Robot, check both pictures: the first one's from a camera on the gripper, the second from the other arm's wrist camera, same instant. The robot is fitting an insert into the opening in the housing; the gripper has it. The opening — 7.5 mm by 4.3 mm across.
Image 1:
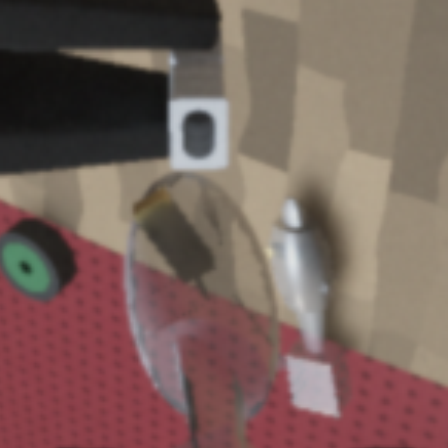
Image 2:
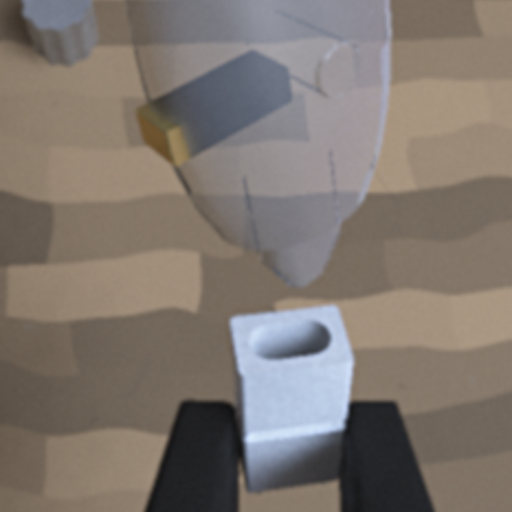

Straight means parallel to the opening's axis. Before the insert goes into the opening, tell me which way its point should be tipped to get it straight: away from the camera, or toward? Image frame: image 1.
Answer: Toward

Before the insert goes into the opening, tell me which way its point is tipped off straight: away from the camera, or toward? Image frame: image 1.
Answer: Away

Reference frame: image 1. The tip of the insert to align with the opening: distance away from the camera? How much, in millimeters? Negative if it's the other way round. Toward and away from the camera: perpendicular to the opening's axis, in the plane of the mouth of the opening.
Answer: -0.8

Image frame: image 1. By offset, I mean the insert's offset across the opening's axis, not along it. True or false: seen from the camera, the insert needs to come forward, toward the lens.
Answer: True

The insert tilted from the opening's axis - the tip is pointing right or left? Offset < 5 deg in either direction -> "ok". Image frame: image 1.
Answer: ok

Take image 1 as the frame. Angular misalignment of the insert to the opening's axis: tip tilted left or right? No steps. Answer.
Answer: left

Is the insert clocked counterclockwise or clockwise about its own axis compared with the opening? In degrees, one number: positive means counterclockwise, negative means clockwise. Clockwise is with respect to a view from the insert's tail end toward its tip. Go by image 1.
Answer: +30

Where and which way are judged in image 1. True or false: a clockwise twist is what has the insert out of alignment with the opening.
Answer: False

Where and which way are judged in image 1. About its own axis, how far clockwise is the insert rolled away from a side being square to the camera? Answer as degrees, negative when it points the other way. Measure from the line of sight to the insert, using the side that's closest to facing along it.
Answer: -27
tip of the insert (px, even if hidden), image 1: (191,184)
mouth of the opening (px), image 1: (198,134)
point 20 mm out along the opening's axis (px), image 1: (201,231)
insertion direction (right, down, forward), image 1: [-0.07, -0.42, 0.91]
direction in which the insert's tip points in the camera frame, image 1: [-0.11, -0.29, 0.95]
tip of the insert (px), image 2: (305,275)
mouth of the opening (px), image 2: (290,339)
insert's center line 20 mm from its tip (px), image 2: (272,69)
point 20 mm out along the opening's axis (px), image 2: (295,171)
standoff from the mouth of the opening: 9.7 mm
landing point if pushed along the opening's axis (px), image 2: (302,347)
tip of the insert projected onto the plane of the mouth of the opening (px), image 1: (190,140)

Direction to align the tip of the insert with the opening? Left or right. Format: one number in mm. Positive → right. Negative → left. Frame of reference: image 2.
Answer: -1.1
